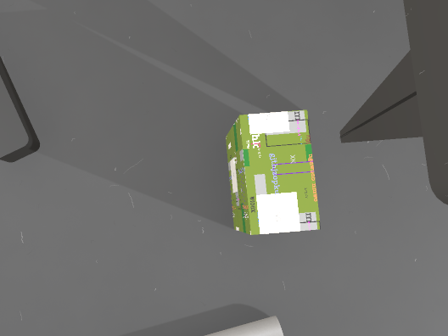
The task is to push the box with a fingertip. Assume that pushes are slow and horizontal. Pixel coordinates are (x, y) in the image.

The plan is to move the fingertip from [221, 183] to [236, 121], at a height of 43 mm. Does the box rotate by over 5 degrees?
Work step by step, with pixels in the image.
In the image, it goes mostly up.
The center of mass is at [266, 176].
The push's line passes left of the center of mass.
Pushing up, left of the center of mass, turns it clockwise.
Answer: Yes
